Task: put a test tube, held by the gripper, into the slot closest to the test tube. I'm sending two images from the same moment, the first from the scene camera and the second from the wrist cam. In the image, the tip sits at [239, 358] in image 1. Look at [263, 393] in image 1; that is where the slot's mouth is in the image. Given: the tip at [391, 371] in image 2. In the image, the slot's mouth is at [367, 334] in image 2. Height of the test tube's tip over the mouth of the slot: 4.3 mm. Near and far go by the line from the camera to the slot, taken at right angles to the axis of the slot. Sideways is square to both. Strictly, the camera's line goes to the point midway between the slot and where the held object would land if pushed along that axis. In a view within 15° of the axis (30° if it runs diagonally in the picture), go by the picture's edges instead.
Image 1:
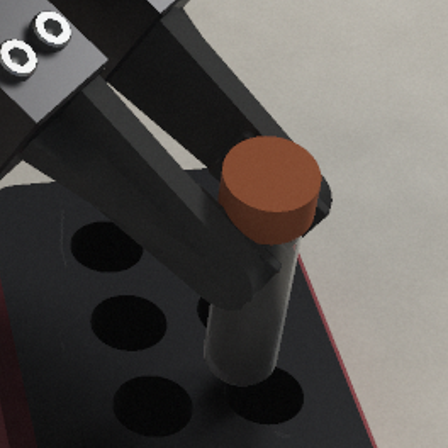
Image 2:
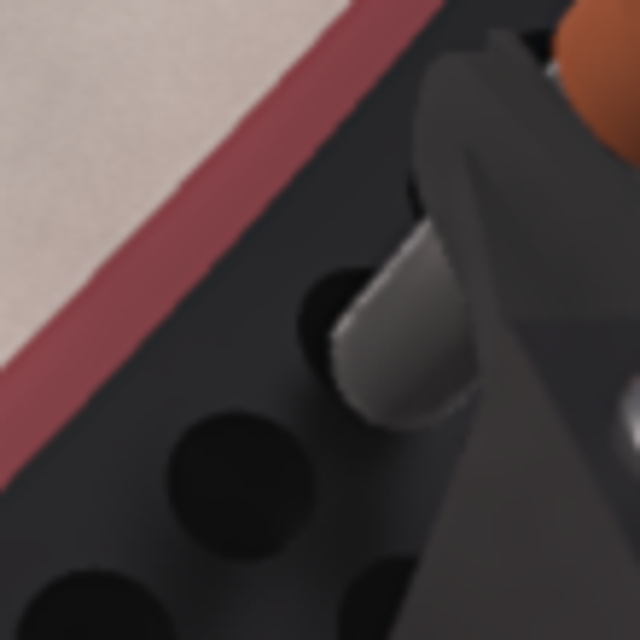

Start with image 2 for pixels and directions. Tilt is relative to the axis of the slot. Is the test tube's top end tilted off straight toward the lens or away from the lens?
Away from the lens, 8.0 degrees.
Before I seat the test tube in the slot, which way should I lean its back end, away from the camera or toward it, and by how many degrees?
Toward the camera, by 8.0 degrees.
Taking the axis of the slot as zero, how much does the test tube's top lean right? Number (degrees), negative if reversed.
2.0
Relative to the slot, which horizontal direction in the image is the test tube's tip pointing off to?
Left
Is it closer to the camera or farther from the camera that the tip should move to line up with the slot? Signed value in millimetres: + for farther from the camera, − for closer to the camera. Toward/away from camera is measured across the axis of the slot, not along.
3.8
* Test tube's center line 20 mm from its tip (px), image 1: [253, 279]
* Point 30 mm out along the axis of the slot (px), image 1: [287, 252]
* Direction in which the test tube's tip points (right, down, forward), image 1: [-0.02, 0.70, 0.72]
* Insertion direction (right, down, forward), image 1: [-0.03, 0.79, 0.61]
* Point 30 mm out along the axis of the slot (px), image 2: [514, 143]
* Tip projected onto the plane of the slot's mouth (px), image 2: [372, 392]
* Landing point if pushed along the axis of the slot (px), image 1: [236, 377]
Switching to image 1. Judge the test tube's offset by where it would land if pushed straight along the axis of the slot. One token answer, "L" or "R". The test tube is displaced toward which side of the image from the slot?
L
